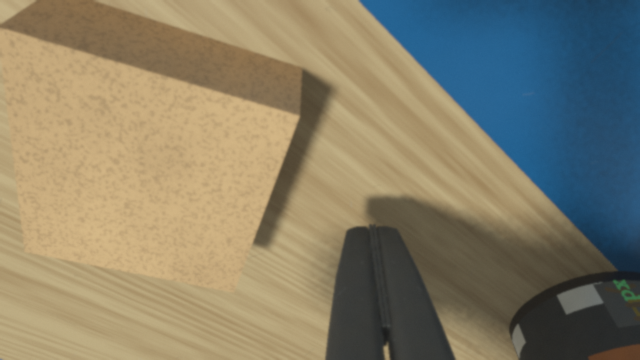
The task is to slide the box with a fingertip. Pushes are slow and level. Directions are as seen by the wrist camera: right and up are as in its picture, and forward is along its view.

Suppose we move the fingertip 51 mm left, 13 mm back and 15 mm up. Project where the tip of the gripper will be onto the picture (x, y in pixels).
[208, 191]

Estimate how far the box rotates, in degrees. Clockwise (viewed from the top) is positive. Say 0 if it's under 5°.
0

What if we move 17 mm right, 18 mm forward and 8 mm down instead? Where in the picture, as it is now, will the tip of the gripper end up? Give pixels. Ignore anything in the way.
[409, 250]

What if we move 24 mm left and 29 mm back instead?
[295, 248]

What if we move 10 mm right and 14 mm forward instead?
[393, 230]
